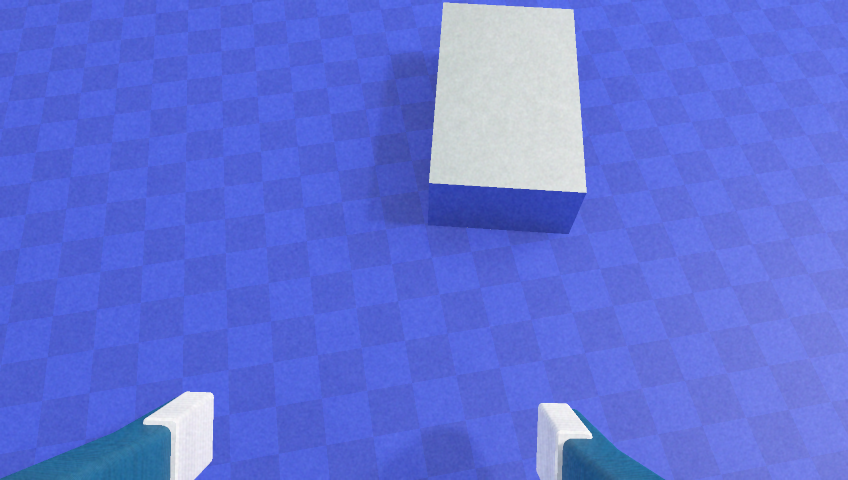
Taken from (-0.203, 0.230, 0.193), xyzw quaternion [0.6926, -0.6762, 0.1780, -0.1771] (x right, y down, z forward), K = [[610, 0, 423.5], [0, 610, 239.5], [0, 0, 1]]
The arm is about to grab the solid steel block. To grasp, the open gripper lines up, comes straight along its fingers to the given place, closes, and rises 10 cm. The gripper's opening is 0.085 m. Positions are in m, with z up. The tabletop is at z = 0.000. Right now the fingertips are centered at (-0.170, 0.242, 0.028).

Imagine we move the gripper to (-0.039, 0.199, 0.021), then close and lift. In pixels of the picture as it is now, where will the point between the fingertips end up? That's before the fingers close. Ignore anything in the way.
(512, 83)

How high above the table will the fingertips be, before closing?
0.021 m

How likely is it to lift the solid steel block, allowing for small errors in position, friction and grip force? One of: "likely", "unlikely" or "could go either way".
likely

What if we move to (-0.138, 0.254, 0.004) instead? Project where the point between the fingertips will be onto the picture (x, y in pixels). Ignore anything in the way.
(349, 345)
